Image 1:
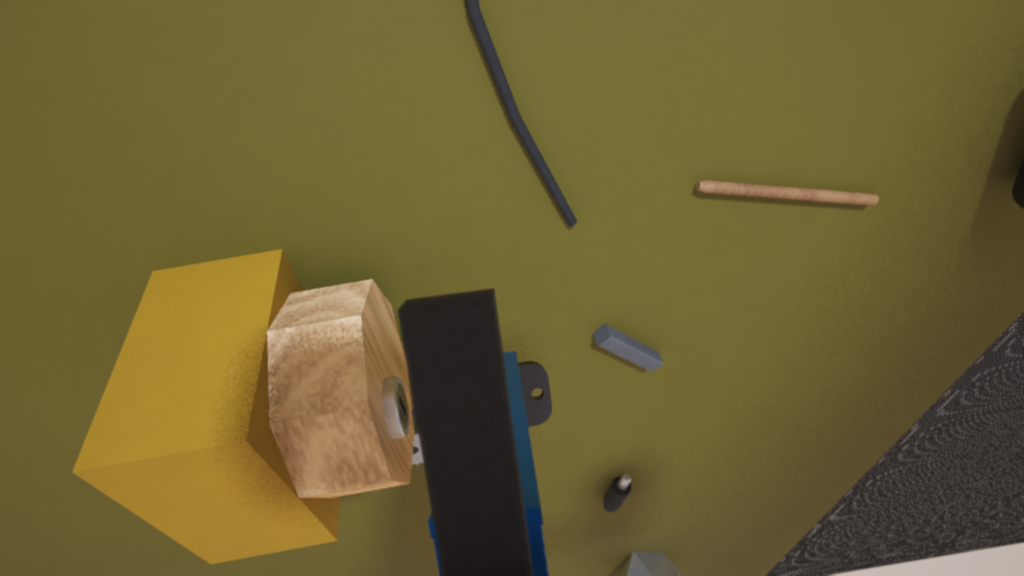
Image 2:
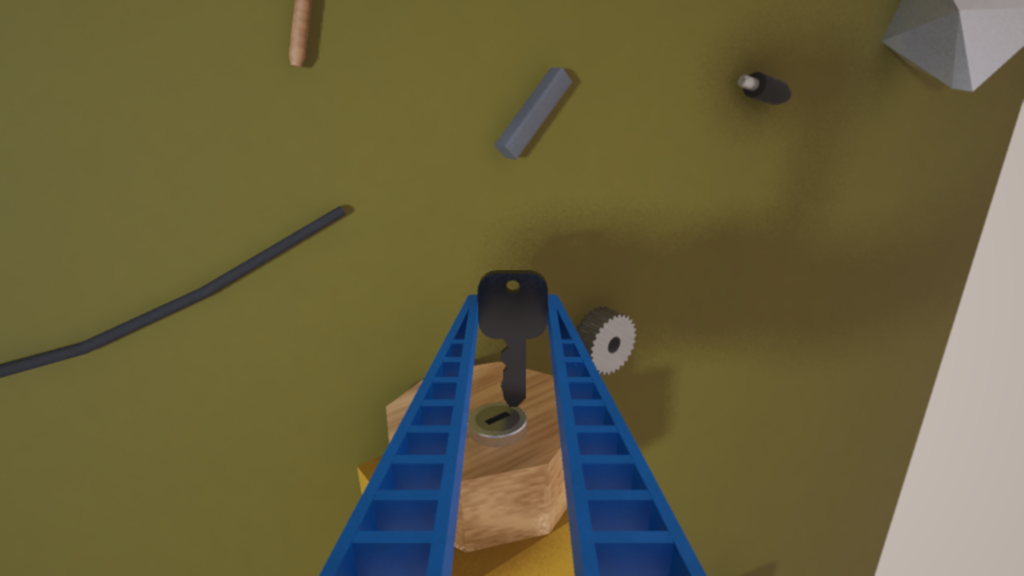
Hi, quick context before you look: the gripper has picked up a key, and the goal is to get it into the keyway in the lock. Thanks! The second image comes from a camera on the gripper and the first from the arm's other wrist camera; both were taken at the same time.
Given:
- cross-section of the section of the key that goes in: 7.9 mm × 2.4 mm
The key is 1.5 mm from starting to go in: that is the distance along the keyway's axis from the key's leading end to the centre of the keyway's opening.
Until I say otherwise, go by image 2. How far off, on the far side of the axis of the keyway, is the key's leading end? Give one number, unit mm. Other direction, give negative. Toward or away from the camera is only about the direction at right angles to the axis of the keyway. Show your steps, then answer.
Image 2: tip at [513, 405], keyway at [497, 418]
Image 1: tip at [412, 414], keyway at [402, 405]
Let g be the gap along the axis, d the offset away from image 2's camera, and s the offset to the right in image 2
s ≈ 5.1 mm
In image 2 it looks 3.7 mm out along the axis: 0.82 g + 0.57 d - 0.01 s = 3.7
In image 1 it looks 2.6 mm out along the axis: 0.98 g + 0.17 d + 0.07 s = 2.6
Solving: g = 1.5 mm, d = 4.4 mm
Answer: 4.4
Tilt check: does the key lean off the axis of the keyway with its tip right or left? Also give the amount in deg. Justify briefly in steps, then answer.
Tip at [513, 405]
30 mm back along its center line: [512, 316]
If it were straight, that would be at [509, 319]
The difference has a component of 3.5 px right
At about 3.35 px/mm, that's 3.5 / 3.35 = 1.0 mm
Its tail end leans asin(1.0 / 30) = 2° that way, so its tip points left
Answer: left, 2°
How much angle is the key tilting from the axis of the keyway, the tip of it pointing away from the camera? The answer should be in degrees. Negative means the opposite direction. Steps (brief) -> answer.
If it were straight, the key would be seen about 56° from end-on
It's seen about 60° from end-on
Its tail end leans 60 - 56 = 4° away from the camera, so its tip points towards the camera
Answer: -4
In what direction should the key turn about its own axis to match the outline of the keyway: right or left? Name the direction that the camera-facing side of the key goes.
right
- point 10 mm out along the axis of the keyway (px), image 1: [434, 399]
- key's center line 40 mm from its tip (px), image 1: [536, 392]
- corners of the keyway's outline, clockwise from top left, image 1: [399, 394], [405, 408], [405, 416], [399, 402]
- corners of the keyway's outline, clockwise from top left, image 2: [483, 421], [505, 411], [510, 415], [489, 425]
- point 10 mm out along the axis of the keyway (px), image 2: [495, 390]
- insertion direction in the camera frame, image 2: [0.04, 0.92, 0.38]
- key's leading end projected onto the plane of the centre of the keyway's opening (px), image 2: [513, 409]
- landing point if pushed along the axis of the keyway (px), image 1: [407, 414]
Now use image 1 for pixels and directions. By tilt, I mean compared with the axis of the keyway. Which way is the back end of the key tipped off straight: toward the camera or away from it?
The back end is tipped away from the camera.
